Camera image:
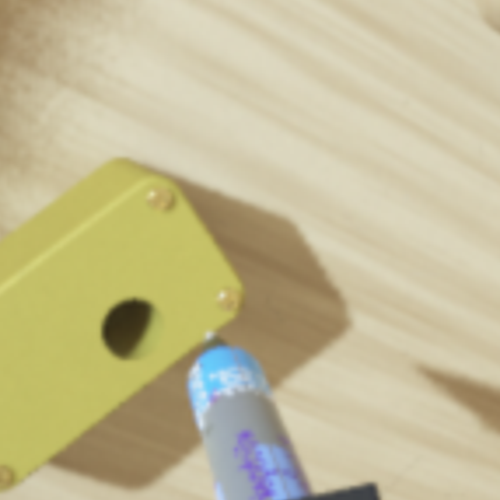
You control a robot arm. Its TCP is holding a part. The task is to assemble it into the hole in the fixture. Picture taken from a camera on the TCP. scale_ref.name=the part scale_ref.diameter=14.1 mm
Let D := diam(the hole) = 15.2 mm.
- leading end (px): [210, 334]
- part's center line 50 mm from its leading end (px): [243, 431]
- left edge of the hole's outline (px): [101, 333]
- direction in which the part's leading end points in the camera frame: [-0.20, -0.29, 0.94]
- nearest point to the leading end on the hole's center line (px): [170, 369]
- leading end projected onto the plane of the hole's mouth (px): [169, 298]
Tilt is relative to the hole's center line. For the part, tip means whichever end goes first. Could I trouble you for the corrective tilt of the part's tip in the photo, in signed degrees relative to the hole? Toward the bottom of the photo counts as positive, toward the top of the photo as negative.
+3°
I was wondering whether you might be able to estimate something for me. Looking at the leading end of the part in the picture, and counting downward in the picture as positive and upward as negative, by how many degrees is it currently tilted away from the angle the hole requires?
-3°
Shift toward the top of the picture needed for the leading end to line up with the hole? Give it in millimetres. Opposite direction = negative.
-6.5
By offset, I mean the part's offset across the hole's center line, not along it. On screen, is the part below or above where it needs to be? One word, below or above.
above
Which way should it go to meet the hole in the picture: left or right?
Left
